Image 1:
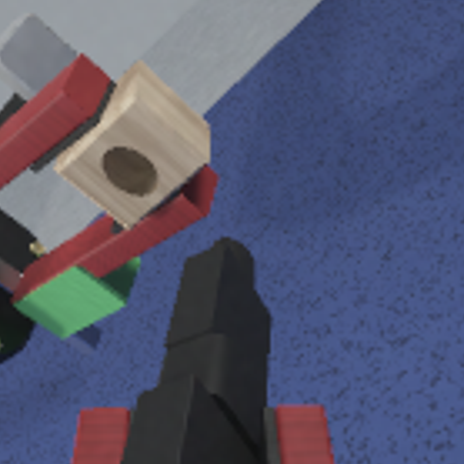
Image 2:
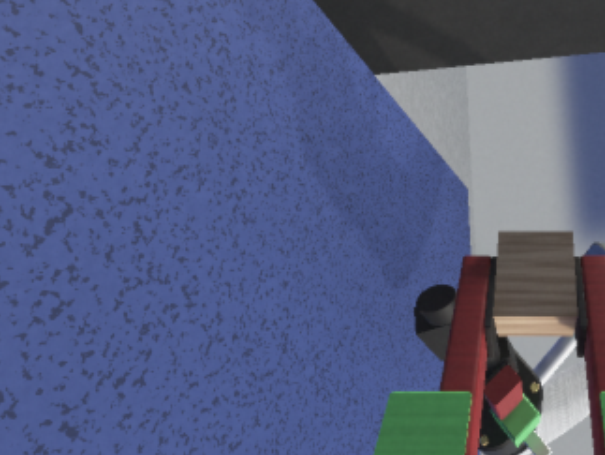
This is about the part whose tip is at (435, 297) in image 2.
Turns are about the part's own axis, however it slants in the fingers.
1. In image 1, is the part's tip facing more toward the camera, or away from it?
away

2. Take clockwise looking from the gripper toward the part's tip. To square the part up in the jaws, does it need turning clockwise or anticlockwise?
clockwise

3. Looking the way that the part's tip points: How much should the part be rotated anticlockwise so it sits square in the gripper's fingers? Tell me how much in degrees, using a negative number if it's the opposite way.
-29

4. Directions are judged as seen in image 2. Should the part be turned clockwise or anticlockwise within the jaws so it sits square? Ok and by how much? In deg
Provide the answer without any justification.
anticlockwise, 29°
